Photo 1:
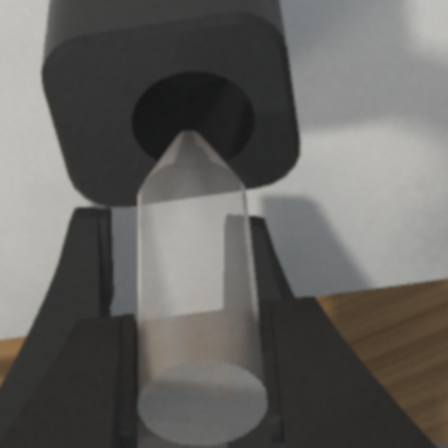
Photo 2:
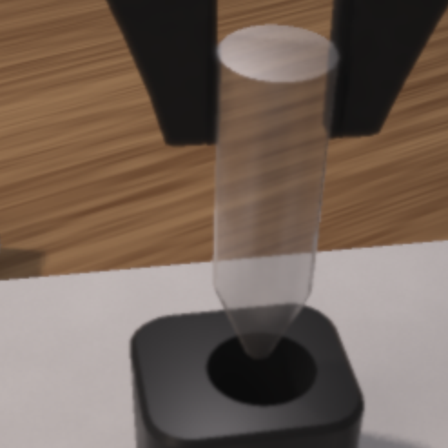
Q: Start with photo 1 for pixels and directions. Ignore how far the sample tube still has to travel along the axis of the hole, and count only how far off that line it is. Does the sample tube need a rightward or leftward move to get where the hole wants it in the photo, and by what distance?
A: Rightward, 0.8 mm
